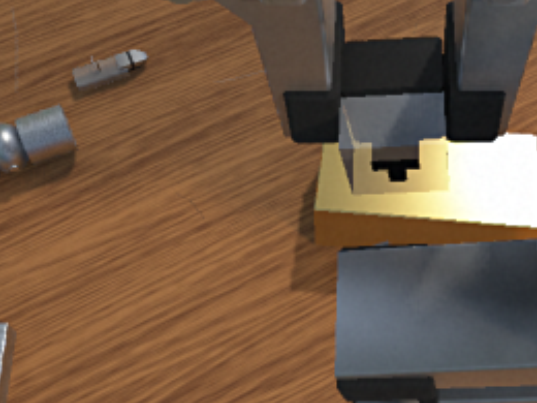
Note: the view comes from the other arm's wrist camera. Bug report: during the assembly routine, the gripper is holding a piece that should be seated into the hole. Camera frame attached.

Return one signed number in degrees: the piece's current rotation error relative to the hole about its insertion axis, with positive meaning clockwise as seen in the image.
-32
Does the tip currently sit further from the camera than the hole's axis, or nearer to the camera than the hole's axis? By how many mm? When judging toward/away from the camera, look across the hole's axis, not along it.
3.6 mm further
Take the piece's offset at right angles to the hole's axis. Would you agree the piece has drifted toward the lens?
No
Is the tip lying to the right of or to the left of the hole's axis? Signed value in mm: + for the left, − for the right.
2.0
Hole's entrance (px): (396, 171)
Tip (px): (386, 245)
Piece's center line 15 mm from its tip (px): (386, 328)
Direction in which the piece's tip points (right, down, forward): [-0.01, -0.87, 0.49]
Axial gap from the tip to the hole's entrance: 13.0 mm
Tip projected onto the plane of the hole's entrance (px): (385, 179)
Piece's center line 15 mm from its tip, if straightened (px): (386, 328)
